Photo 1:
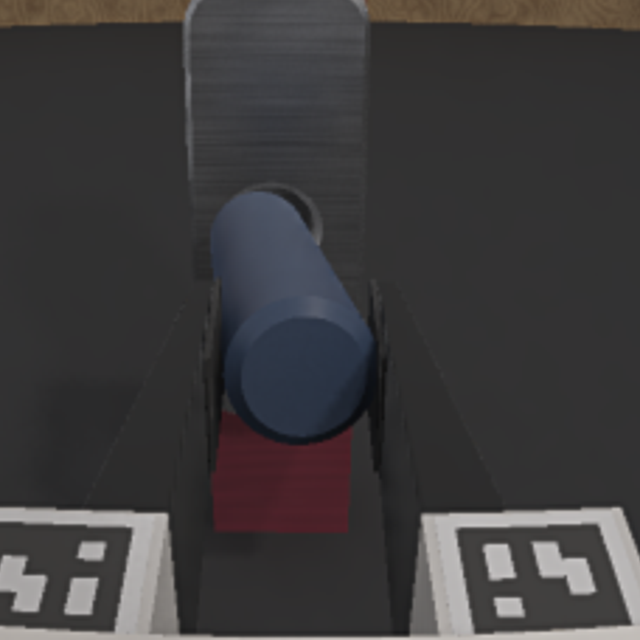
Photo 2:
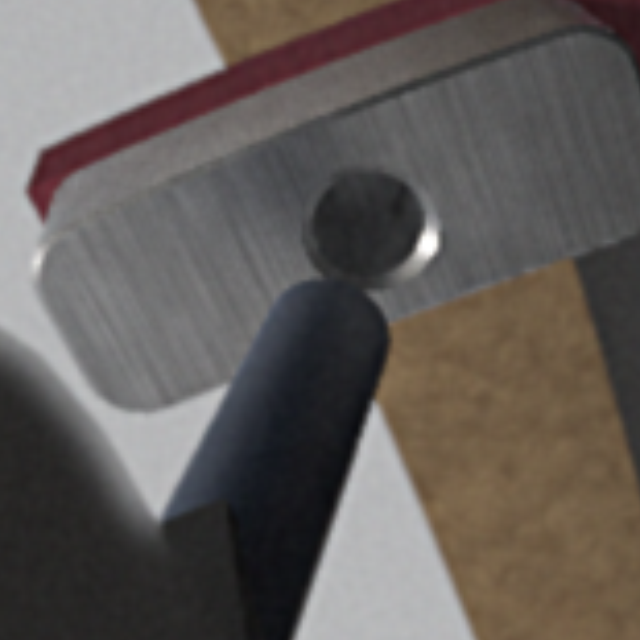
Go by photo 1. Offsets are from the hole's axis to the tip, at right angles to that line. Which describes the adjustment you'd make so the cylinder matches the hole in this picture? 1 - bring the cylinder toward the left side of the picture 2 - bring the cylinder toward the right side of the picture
2

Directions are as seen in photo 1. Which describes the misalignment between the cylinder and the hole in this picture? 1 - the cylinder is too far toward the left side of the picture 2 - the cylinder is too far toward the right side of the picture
1

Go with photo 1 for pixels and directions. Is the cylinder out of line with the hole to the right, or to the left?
left

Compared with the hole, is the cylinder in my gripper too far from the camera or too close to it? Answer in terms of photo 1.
It's too close to the camera.

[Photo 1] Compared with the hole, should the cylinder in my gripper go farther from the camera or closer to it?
It should go farther from the camera.

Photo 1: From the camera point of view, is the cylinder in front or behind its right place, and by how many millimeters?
In front, 10.5 mm

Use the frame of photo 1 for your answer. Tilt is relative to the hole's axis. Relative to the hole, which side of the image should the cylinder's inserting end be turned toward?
Right

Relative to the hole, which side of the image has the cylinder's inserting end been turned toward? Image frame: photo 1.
Left

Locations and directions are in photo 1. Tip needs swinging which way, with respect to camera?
Toward the camera.

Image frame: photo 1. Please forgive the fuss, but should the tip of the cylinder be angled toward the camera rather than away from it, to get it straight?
Yes

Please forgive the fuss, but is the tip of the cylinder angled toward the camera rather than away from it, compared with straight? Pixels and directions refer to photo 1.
No
